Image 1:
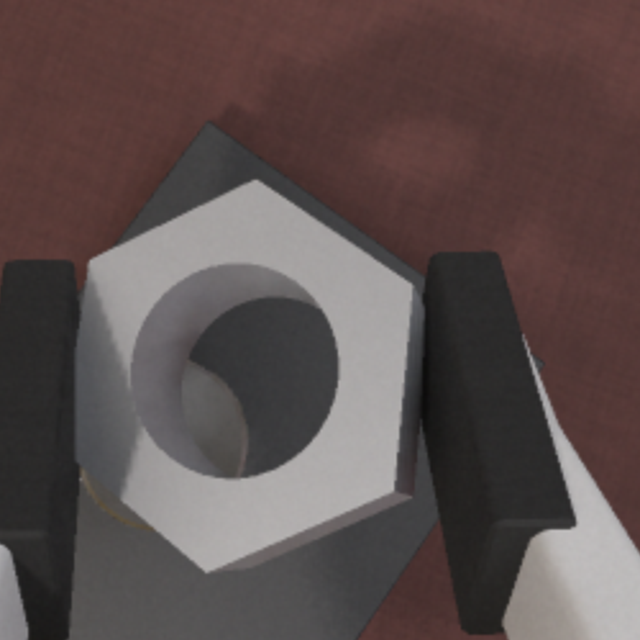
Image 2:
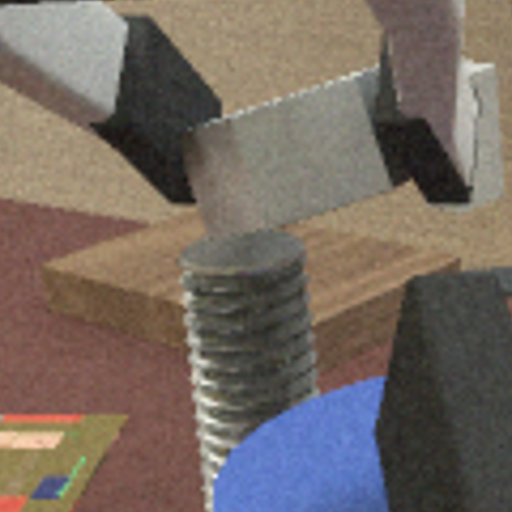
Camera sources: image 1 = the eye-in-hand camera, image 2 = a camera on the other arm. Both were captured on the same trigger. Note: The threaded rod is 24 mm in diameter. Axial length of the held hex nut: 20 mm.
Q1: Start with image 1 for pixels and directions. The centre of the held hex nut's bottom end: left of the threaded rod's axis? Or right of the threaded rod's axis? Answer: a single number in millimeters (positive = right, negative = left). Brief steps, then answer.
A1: Leading end at (271, 389), threaded rod at (161, 443)
Gap along the axis ≈ 6.5 mm
Pushed straight on, it lands at (268, 389)
Its miss has a component of 107.4 px right
Scale that way ≈ 7.46 px/mm
Offset = 107.4 / 7.46 = 14.4 mm
Answer: 14.4
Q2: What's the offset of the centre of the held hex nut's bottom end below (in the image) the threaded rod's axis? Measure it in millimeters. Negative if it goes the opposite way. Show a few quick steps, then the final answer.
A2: Leading end at (271, 389), threaded rod at (161, 443)
Gap along the axis ≈ 6.5 mm
Pushed straight on, it lands at (268, 389)
Its miss has a component of 53.3 px up in the image
Scale that way ≈ 7.59 px/mm
Offset = 53.3 / 7.59 = 7.0 mm
Answer: -7.0
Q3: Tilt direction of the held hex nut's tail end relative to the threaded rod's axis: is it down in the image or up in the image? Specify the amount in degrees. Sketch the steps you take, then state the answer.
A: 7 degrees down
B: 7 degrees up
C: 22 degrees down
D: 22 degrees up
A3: Leading end at (271, 389)
20 mm back along its center line: (233, 369)
If it were straight, that would be at (283, 389)
The difference has a component of 20.5 px up in the image
At about 9.0 px/mm, that's 20.5 / 9.0 = 2.3 mm
Its tail end leans asin(2.3 / 20) = 7° that way, so its leading end points down in the image
Answer: B
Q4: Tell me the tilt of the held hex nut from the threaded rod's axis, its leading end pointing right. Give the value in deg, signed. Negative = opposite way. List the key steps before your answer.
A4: Leading end at (271, 389)
20 mm back along its center line: (233, 369)
If it were straight, that would be at (283, 389)
The difference has a component of 49.5 px left
At about 8.89 px/mm, that's 49.5 / 8.89 = 5.6 mm
Its tail end leans asin(5.6 / 20) = 16° that way, so its leading end points right
Answer: 16
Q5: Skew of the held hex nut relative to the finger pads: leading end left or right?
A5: right
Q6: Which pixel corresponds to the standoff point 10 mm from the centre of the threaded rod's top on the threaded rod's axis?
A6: (158, 446)
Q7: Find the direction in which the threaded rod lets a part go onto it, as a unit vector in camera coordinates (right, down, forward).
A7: [-0.01, 0.14, 0.99]
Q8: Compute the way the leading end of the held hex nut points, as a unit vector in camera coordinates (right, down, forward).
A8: [0.27, 0.25, 0.93]
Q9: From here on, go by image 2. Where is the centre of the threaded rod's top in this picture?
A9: (241, 247)
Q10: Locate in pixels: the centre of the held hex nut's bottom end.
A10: (325, 202)
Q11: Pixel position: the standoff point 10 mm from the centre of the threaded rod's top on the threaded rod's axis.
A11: (235, 195)
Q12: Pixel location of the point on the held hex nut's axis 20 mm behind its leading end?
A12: (290, 98)
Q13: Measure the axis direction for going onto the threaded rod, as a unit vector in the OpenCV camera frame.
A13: [0.14, 0.95, 0.29]
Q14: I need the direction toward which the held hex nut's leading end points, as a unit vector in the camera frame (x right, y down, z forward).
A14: [0.32, 0.95, 0.04]
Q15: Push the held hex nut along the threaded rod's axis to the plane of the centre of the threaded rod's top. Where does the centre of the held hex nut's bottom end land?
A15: (328, 237)
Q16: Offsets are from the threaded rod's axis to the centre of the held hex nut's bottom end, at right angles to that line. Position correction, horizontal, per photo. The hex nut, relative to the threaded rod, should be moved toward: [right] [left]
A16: Left
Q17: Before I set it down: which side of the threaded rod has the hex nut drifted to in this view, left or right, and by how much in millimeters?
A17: Right, 16.0 millimeters
